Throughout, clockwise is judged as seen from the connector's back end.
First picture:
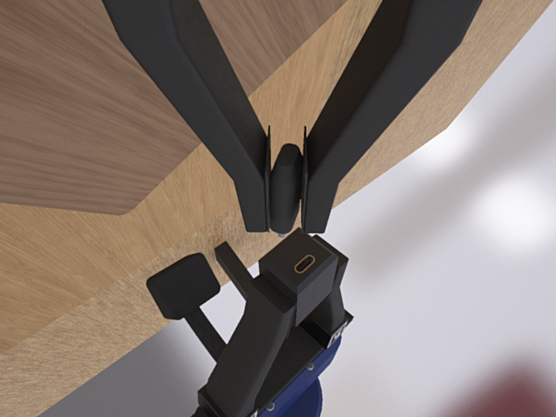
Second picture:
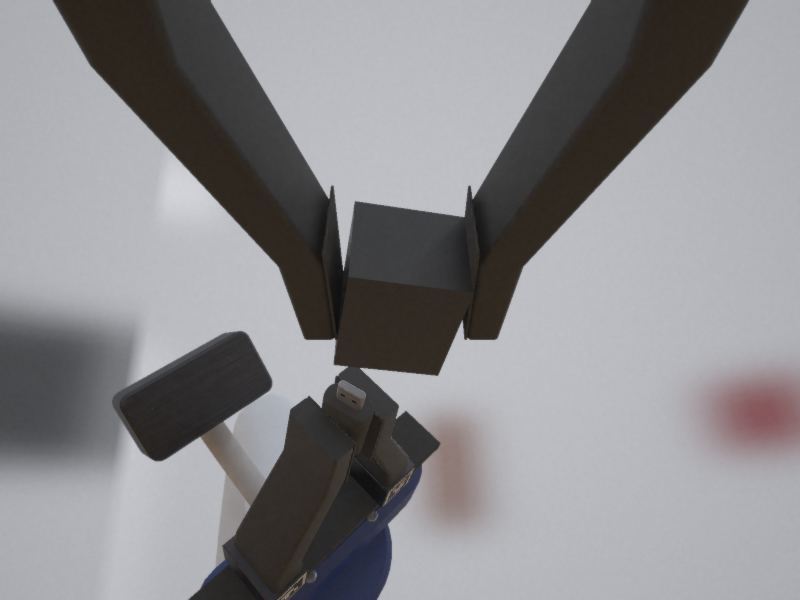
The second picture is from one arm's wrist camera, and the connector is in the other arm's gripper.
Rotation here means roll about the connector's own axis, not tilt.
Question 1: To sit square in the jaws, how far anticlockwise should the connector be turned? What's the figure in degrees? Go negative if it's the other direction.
17
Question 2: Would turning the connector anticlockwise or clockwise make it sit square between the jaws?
anticlockwise
